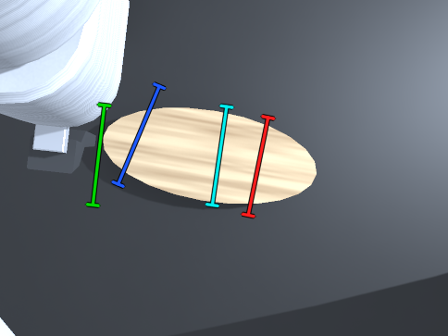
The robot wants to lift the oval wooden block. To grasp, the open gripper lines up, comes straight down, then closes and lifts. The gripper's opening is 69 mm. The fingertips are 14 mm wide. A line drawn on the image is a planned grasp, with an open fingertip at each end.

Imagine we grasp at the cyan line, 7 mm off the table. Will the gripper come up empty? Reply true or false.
false
